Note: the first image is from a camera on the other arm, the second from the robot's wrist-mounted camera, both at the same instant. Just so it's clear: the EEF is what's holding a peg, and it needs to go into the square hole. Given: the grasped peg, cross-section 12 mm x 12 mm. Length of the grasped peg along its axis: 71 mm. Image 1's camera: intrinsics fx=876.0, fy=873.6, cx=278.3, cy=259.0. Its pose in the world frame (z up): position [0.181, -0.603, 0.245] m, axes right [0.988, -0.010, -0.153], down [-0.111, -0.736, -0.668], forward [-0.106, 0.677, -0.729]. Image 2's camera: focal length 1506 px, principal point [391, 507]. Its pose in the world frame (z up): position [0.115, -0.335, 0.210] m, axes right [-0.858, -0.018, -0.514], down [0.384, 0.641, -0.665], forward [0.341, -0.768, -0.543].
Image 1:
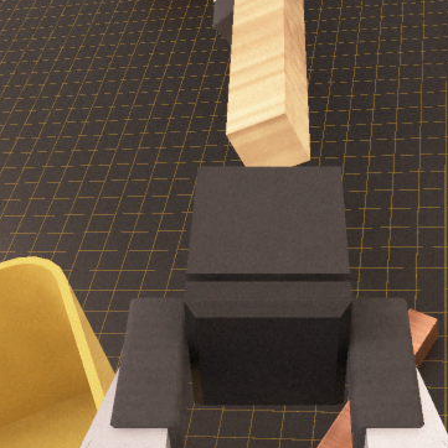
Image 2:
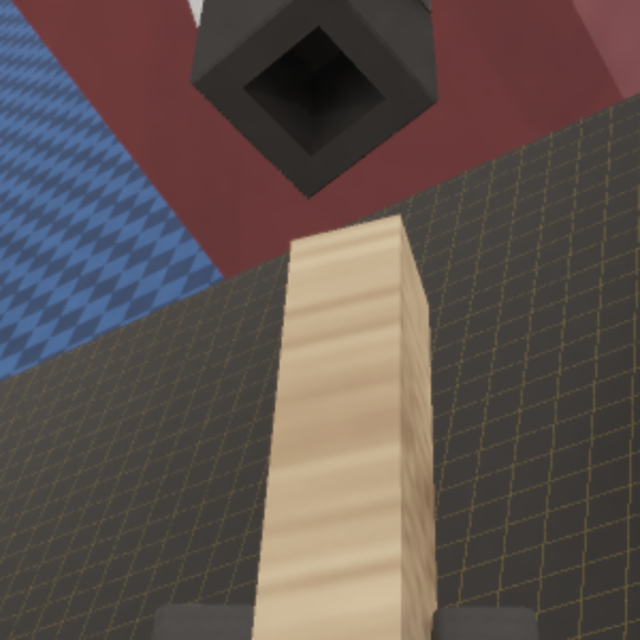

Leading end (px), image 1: [268, 147]
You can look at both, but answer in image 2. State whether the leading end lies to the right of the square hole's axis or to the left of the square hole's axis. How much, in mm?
Right, 5.8 mm
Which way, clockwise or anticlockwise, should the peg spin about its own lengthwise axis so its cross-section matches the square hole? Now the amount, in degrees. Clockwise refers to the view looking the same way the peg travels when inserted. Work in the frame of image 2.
Anticlockwise, 24 degrees
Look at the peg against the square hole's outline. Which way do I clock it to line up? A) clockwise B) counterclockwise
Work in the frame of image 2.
B
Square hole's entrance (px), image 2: [314, 93]
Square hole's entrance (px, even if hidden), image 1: [269, 218]
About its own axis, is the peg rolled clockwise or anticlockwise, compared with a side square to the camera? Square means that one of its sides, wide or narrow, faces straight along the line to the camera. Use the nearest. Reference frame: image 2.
Anticlockwise
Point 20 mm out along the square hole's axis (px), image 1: [270, 142]
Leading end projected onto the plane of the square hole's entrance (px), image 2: [361, 136]
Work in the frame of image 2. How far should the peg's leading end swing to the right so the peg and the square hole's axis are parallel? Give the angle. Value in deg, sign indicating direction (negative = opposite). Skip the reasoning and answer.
-1
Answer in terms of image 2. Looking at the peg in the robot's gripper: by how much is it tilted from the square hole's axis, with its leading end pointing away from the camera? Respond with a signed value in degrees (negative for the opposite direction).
+2
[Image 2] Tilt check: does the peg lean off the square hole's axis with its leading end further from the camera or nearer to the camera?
Further
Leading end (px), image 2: [361, 274]
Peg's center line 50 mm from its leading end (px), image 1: [269, 10]
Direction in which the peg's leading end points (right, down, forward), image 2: [0.00, -0.66, 0.75]
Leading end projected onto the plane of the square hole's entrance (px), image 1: [267, 255]
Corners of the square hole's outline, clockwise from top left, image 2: [242, 87], [318, 25], [386, 98], [310, 156]
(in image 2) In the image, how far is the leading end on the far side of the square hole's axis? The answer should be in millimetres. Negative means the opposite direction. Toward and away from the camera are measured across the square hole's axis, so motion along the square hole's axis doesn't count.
+5.6
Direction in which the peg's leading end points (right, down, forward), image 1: [0.00, 0.71, -0.70]
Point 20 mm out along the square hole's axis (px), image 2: [310, 180]
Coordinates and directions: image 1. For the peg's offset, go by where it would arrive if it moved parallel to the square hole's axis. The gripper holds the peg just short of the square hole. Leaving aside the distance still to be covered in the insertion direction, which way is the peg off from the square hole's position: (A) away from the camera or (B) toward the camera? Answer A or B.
A
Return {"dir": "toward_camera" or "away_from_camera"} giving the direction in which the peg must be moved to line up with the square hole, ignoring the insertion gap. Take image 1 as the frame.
{"dir": "toward_camera"}
